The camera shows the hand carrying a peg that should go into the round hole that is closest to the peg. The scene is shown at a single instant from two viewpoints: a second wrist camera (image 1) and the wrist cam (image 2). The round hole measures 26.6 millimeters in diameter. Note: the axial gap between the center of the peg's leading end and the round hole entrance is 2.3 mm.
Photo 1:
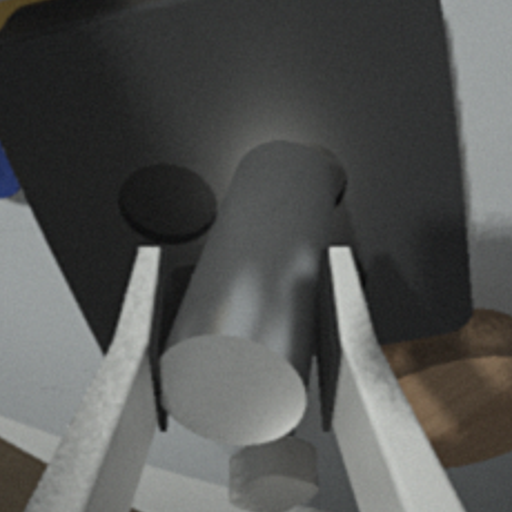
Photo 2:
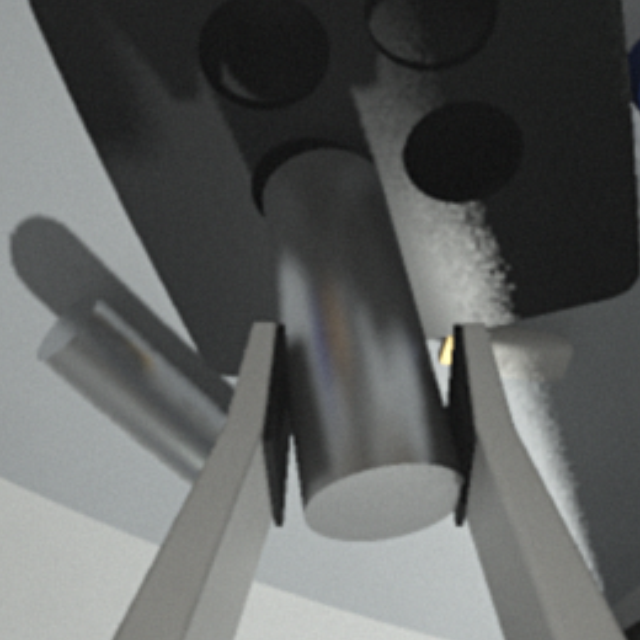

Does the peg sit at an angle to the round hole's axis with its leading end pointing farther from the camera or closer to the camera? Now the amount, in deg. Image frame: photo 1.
Farther, 7°
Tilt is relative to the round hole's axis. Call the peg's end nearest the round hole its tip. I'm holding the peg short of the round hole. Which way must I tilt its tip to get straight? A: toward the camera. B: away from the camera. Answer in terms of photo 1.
A
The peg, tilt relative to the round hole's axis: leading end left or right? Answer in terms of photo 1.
Right
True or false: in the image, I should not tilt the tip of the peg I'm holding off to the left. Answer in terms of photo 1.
False
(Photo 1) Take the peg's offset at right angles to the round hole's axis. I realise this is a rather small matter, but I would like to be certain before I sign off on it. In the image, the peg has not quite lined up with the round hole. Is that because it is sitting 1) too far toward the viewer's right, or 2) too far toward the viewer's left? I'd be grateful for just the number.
2
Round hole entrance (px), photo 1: (295, 184)
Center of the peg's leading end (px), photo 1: (284, 187)
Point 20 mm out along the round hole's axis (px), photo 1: (295, 232)
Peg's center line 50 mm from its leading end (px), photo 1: (252, 307)
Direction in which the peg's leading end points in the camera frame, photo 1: [0.17, -0.38, 0.91]
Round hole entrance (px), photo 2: (310, 189)
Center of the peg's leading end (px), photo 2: (323, 196)
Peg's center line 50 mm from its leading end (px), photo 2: (360, 383)
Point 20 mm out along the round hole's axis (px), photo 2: (309, 246)
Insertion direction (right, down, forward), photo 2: [-0.05, -0.56, 0.83]
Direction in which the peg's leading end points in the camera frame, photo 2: [-0.17, -0.64, 0.75]
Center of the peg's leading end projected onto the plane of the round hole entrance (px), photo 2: (323, 190)
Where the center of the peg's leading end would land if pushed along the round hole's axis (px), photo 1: (284, 182)
